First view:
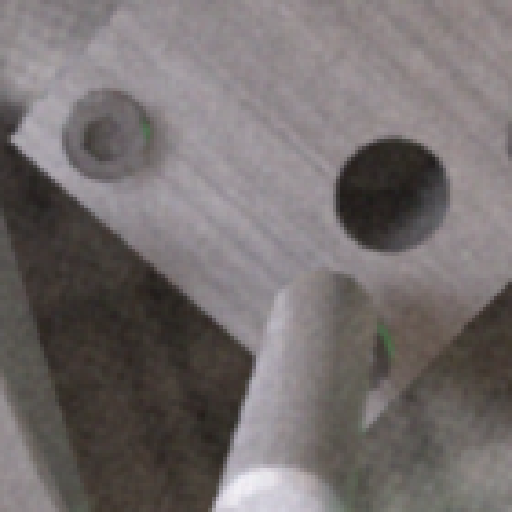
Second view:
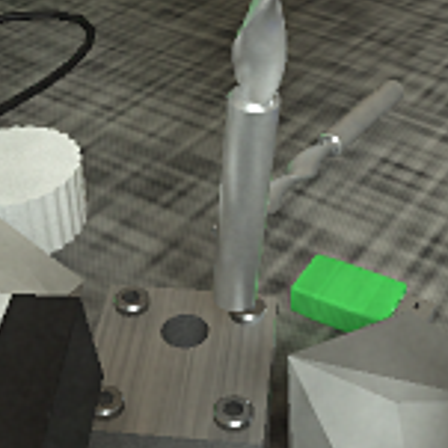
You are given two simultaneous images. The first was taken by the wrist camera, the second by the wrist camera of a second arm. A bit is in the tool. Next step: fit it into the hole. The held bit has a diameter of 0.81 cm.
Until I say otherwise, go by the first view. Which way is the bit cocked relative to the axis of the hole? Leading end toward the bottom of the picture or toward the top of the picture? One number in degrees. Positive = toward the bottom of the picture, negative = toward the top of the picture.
-2
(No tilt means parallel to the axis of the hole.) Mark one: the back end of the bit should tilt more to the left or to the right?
right
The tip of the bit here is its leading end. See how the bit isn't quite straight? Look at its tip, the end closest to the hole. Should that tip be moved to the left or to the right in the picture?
Left
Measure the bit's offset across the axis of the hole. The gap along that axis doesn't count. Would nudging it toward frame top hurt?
No
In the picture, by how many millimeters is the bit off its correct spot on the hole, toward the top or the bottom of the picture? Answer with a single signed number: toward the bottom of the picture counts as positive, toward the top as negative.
+7.8 mm
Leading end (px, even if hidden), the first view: (324, 317)
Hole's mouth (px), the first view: (392, 196)
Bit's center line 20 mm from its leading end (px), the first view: (306, 402)
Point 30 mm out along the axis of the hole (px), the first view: (412, 292)
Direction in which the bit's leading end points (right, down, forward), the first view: [0.15, -0.44, 0.89]
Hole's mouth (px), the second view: (184, 330)
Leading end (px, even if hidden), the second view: (233, 299)
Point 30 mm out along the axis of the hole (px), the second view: (178, 202)
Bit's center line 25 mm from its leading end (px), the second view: (244, 191)
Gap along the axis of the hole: 7.9 mm
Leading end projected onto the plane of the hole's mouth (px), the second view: (233, 329)
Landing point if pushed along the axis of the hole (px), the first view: (323, 291)
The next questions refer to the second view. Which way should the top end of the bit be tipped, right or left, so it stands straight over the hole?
It should be tipped left.
